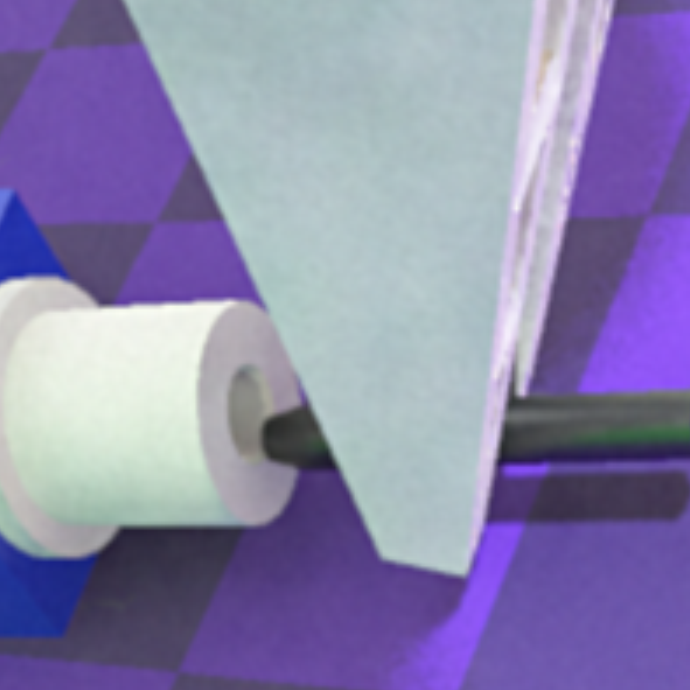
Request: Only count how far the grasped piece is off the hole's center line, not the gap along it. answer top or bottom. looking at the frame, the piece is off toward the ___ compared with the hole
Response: bottom
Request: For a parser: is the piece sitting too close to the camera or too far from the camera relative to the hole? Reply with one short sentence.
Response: It is too far from the camera.
